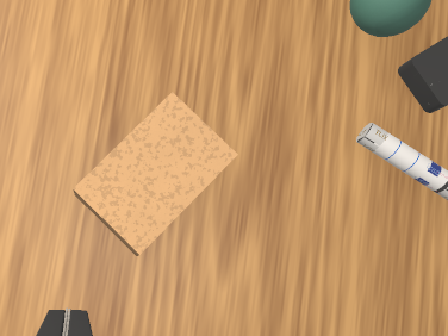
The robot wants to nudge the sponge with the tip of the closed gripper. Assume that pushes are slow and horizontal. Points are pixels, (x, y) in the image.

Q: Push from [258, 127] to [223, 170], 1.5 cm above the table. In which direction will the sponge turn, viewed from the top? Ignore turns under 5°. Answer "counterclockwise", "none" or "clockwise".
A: clockwise
